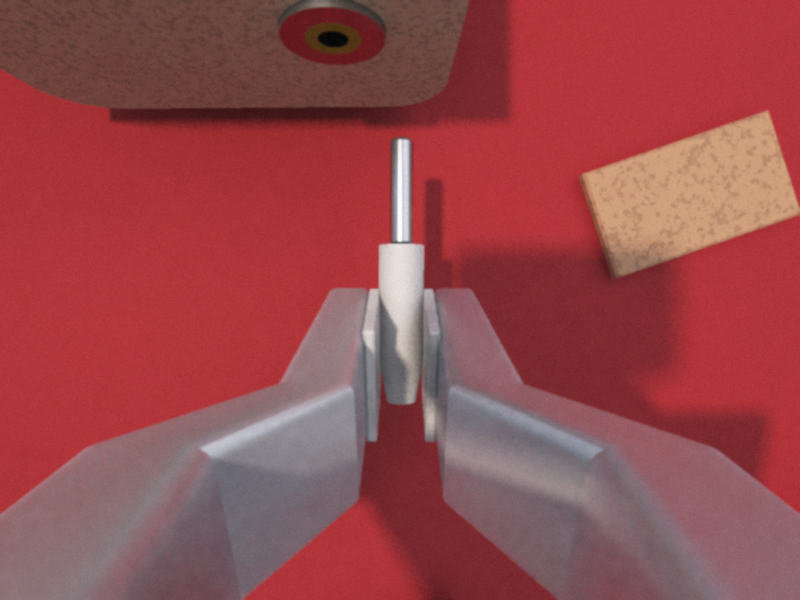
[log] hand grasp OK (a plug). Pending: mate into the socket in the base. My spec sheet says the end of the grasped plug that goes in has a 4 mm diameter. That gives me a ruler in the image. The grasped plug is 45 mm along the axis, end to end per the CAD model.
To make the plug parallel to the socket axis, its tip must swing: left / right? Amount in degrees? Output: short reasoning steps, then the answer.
Tip at (401, 139)
30 mm back along its center line: (401, 314)
If it were straight, that would be at (404, 315)
The difference has a component of 2.6 px left
At about 5.77 px/mm, that's 2.6 / 5.77 = 0.5 mm
Its tail end leans asin(0.5 / 30) = 1° that way, so its tip points right
Answer: 1° left
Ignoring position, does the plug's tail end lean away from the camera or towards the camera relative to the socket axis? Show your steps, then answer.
Tip at (401, 139)
30 mm back along its center line: (401, 314)
If it were straight, that would be at (404, 315)
The difference has a component of 0.5 px away from the camera
At about 0.49 px/mm, that's 0.5 / 0.49 = 1.0 mm
Its tail end leans asin(1.0 / 30) = 2° that way, so its tip points towards the camera
Answer: away
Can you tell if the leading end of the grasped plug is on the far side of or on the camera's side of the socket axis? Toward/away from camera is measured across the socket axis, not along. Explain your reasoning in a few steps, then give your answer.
Tip at (401, 139), socket at (333, 39)
Gap along the axis ≈ 11.7 mm
Pushed straight in, it lands at (400, 69)
Its miss has a component of 29.5 px away from the camera
Scale that way ≈ 3.21 px/mm
Offset = 29.5 / 3.21 = 9.2 mm
Answer: far side
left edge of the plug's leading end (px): (393, 139)
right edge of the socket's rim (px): (348, 39)
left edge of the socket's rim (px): (317, 39)
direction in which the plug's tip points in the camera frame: [0.00, -1.00, -0.06]
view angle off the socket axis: 62°
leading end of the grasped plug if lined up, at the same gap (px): (334, 118)
